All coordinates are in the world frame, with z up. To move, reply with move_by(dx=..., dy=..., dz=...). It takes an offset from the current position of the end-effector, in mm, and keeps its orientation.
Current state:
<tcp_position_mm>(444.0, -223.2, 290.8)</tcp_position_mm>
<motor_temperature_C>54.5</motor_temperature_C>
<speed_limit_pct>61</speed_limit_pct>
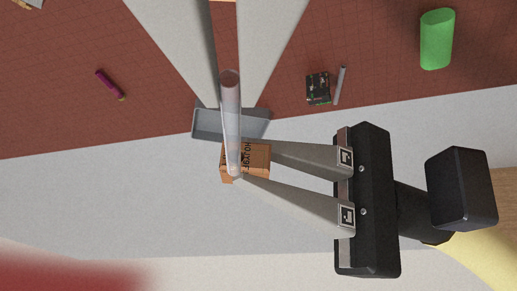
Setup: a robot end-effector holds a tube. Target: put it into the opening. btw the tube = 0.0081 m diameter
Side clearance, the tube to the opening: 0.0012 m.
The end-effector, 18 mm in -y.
move_by(dx=0.0, dy=-18.0, dz=0.0)
